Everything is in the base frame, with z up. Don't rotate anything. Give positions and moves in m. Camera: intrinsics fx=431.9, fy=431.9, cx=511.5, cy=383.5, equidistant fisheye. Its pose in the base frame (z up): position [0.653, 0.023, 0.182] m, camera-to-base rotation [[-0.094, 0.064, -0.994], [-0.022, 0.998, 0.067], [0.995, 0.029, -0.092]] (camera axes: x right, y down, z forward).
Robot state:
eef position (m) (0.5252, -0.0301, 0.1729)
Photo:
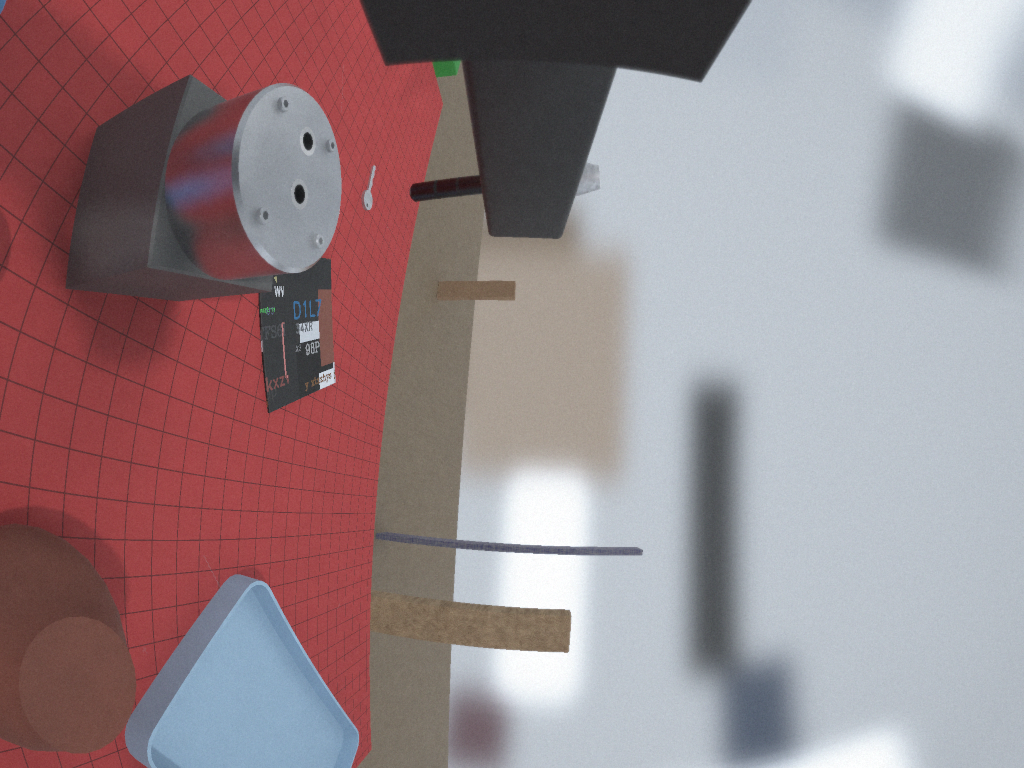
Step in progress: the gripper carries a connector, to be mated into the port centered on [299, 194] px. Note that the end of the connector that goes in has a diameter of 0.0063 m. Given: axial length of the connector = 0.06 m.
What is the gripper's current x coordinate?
0.5252 m

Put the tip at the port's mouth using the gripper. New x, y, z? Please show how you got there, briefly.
Now at (0.5252, -0.0301, 0.1729)
Move by (0.0097, -0.0008, -0.0382)
x: 0.5252 + 0.0097 = 0.5349
y: -0.0301 - 0.0008 = -0.0309
z: 0.1729 - 0.0382 = 0.1347
=> (0.5349, -0.0309, 0.1347)
